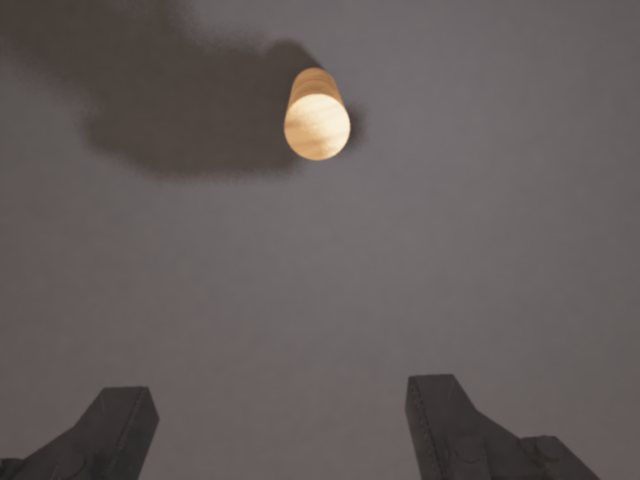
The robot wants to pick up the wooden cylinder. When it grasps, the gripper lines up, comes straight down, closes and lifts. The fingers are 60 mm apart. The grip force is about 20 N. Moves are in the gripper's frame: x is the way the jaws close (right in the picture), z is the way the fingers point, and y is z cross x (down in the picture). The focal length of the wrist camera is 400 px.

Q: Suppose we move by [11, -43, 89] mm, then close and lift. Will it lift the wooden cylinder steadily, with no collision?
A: Yes

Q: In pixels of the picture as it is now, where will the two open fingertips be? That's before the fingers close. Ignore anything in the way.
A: [236, 126] and [395, 121]

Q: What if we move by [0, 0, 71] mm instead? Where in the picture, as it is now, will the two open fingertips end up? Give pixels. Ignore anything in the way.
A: [215, 249] and [367, 244]

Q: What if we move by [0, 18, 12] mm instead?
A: [183, 410] and [392, 402]

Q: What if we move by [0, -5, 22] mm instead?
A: [176, 325] and [391, 316]
